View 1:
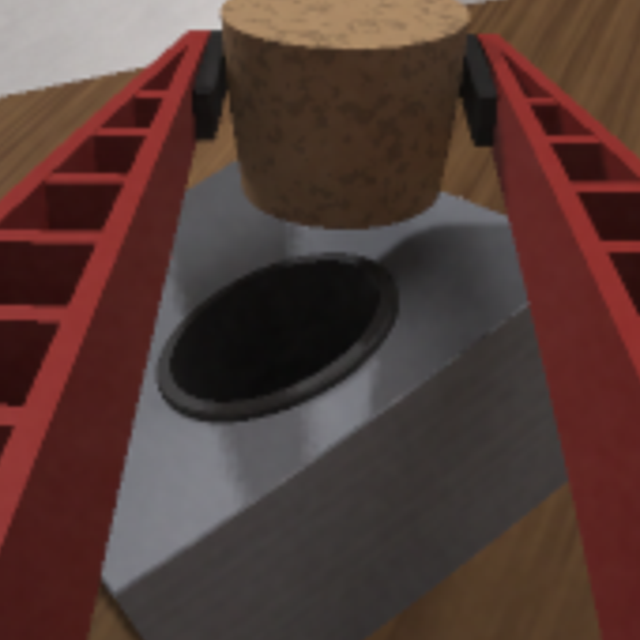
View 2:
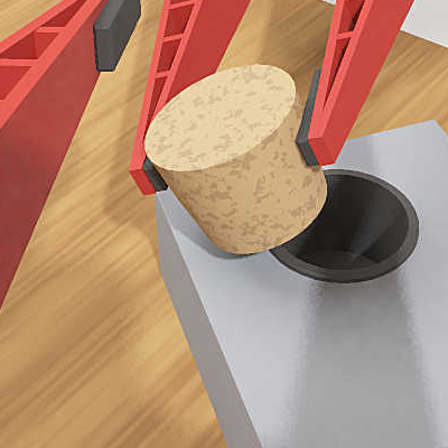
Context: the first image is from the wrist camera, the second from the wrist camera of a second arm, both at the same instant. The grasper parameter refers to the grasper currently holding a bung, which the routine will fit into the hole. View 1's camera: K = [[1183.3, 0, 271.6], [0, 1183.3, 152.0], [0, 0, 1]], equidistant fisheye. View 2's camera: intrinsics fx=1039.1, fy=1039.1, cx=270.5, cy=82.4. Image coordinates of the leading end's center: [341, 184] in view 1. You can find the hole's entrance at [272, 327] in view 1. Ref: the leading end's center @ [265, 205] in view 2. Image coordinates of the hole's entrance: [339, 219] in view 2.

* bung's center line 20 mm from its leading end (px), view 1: [344, 32]
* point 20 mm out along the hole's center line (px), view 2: [343, 143]
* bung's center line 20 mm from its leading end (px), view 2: [225, 126]
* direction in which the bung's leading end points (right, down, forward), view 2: [0.37, 0.78, 0.51]
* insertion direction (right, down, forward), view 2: [0.00, 0.81, 0.59]
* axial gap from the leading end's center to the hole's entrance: 1.06 cm
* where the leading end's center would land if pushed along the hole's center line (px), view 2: [266, 245]
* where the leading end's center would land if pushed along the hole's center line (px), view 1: [369, 252]

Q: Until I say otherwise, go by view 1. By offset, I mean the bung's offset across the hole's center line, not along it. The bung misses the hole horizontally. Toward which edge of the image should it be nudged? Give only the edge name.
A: left

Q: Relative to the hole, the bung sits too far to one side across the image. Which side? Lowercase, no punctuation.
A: right

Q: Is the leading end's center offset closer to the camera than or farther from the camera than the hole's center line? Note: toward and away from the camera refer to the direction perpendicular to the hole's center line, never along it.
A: farther

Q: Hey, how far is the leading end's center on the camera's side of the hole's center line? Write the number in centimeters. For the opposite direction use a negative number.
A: -0.72

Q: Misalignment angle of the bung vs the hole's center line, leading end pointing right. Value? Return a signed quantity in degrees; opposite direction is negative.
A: -22

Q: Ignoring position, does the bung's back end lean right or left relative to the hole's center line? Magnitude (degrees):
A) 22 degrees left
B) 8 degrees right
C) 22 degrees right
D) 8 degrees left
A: C

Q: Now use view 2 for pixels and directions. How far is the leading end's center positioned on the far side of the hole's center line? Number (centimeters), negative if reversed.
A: -0.81
